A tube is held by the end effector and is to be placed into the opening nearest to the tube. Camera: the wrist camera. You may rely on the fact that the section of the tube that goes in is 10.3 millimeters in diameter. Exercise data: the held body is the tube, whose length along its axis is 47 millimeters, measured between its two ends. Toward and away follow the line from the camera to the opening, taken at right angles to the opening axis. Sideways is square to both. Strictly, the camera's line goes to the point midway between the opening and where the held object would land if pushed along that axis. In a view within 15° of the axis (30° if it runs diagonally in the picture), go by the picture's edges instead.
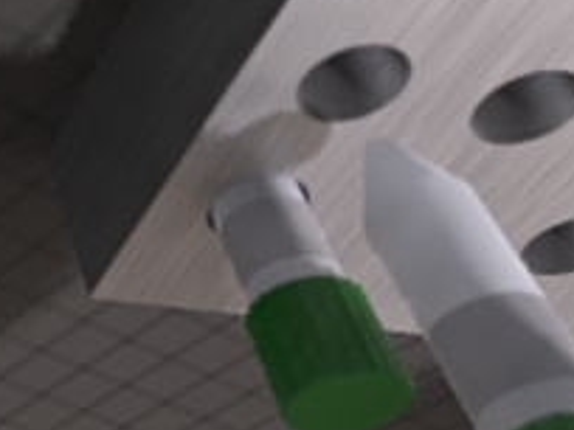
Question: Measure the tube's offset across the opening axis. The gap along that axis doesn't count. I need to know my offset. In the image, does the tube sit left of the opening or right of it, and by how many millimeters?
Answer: Left of it, 1.0 mm
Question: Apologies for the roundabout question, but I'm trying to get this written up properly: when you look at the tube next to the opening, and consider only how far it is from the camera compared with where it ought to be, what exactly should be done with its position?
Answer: Move it closer to the camera
